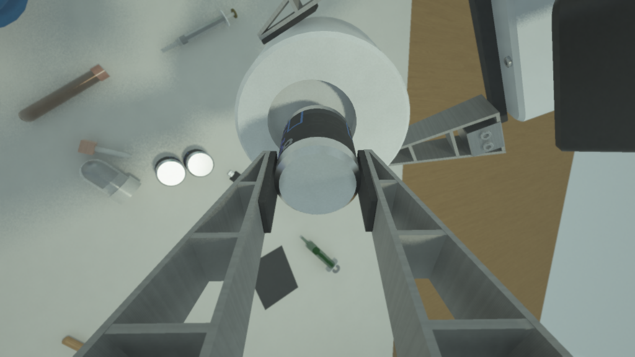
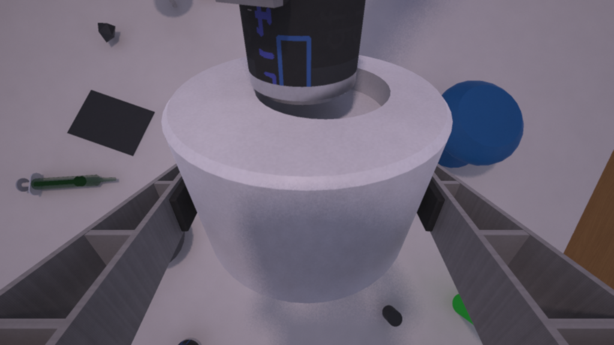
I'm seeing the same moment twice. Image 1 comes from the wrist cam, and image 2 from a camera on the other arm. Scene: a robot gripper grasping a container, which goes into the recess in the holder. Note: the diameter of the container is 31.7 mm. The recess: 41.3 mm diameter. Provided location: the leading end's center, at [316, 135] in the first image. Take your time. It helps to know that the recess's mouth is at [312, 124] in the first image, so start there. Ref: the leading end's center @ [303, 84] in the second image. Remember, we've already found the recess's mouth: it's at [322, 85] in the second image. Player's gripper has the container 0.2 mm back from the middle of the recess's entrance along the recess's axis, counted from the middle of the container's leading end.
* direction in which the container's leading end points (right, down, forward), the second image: [0.00, 0.75, 0.66]
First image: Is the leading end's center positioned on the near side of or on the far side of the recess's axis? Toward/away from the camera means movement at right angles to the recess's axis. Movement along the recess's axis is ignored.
far side
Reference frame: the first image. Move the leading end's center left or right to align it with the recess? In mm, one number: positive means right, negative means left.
-2.3
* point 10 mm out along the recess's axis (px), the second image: [323, 51]
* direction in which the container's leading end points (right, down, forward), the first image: [-0.01, -0.60, 0.80]
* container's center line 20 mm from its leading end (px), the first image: [317, 158]
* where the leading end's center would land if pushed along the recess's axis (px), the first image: [316, 135]
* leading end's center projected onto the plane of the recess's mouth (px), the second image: [303, 84]
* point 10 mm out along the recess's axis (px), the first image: [311, 134]
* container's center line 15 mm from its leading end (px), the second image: [302, 30]
